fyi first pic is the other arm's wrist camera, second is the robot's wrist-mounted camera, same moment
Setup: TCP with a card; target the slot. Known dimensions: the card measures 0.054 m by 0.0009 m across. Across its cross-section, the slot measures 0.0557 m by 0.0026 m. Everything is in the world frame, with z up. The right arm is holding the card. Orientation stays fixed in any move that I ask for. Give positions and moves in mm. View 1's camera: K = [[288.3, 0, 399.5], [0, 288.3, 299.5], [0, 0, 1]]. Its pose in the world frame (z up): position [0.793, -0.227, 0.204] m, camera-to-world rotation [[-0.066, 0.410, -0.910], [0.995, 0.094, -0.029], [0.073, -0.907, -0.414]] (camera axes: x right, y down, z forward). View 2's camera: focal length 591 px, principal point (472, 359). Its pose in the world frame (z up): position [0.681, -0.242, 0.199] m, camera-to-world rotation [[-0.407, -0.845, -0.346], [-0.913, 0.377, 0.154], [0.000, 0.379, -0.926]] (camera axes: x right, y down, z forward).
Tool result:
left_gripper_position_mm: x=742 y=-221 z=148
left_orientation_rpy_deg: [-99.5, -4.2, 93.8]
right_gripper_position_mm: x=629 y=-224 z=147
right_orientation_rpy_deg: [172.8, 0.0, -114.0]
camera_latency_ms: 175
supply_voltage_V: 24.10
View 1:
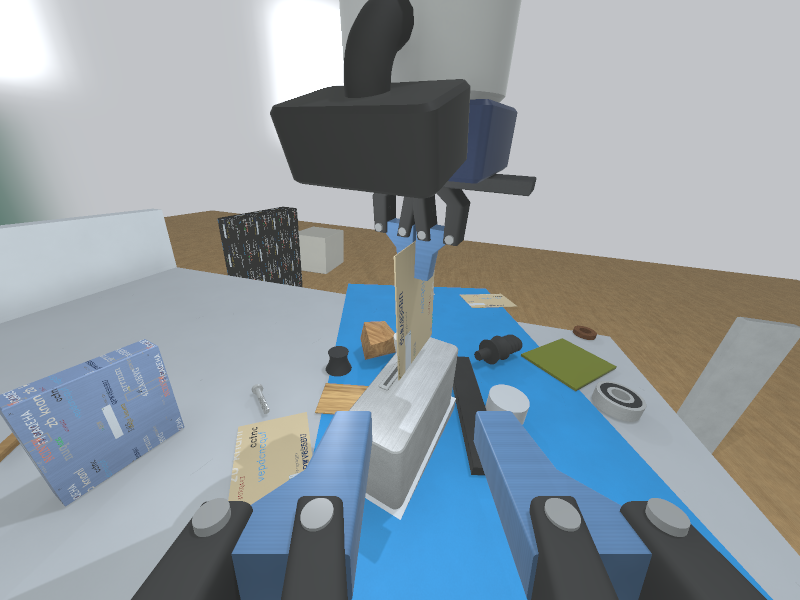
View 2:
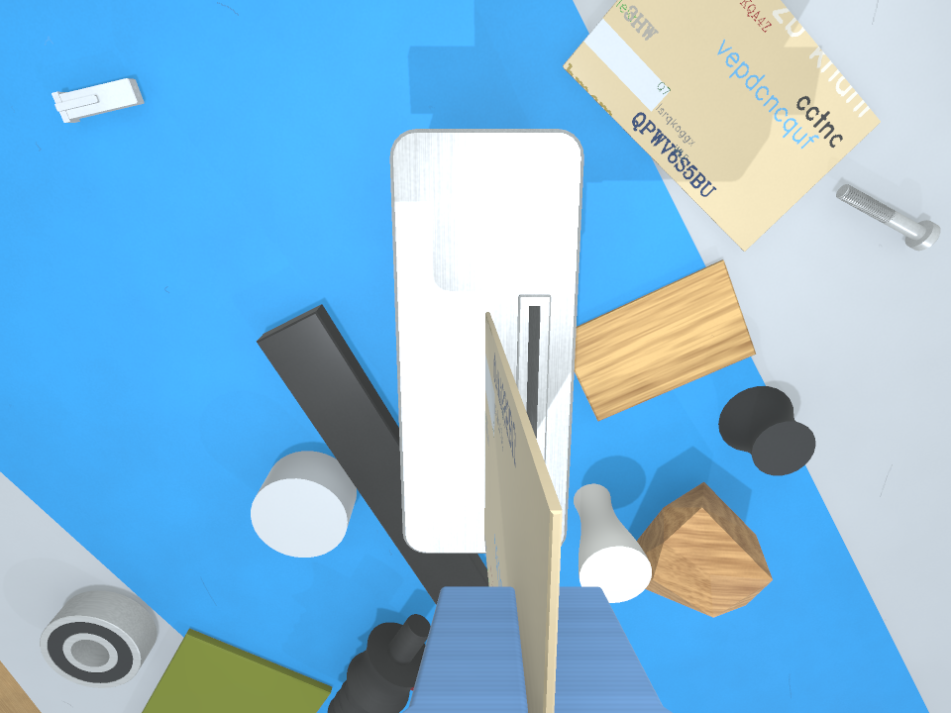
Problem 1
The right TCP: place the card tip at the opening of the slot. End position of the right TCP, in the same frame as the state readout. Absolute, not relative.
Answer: x=622 y=-233 z=136
